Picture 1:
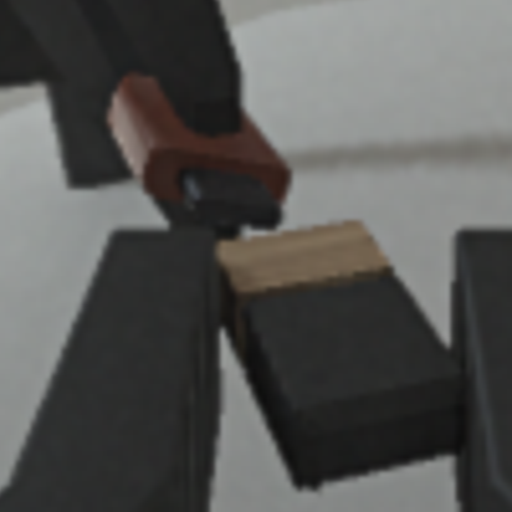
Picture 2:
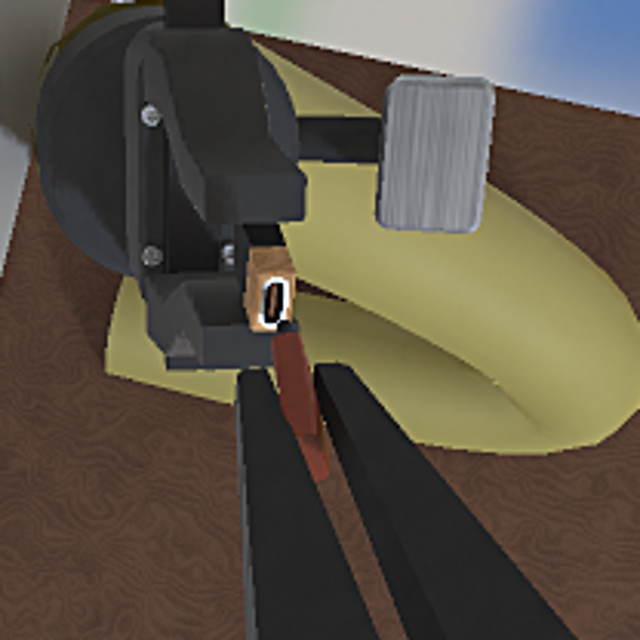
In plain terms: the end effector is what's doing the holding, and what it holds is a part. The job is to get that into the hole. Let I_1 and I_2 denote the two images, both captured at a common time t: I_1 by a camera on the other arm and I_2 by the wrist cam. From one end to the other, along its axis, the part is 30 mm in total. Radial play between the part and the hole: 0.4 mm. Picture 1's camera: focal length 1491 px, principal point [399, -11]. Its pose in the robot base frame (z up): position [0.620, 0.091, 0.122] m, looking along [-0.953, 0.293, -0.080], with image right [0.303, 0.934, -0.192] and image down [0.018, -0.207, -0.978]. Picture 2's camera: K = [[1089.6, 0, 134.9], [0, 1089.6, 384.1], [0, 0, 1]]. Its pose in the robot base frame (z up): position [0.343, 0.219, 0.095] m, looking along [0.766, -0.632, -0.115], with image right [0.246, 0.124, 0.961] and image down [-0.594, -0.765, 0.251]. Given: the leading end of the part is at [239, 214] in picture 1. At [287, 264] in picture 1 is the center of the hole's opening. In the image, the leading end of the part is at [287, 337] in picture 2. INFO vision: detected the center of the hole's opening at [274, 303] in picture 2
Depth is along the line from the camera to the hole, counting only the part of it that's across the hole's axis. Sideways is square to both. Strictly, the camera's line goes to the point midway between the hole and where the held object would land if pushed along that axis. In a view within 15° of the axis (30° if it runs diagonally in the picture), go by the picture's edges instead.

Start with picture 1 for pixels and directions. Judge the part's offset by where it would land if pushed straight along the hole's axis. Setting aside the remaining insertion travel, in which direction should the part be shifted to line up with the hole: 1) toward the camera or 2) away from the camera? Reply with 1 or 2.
2

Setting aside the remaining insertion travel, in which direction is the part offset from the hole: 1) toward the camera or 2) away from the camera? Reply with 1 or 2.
1
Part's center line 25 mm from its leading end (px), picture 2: [306, 437]
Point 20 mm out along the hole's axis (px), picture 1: [226, 155]

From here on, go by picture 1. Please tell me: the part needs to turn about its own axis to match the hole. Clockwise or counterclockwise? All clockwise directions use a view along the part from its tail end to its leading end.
Clockwise
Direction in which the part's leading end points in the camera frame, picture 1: [0.35, 0.27, -0.90]

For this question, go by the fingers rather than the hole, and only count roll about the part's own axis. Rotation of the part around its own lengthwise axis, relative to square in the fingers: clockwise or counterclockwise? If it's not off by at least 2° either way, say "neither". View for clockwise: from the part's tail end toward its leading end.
Counterclockwise
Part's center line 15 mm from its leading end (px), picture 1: [198, 149]
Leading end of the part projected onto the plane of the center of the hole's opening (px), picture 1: [261, 255]

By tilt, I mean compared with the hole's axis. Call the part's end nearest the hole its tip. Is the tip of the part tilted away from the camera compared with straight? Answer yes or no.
no

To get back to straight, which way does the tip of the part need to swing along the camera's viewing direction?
Away from the camera
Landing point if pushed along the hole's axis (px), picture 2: [279, 312]

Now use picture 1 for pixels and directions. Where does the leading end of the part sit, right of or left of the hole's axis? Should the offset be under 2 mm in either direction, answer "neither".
neither

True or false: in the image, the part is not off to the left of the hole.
False

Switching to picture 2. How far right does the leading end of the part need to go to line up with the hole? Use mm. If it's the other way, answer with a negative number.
0
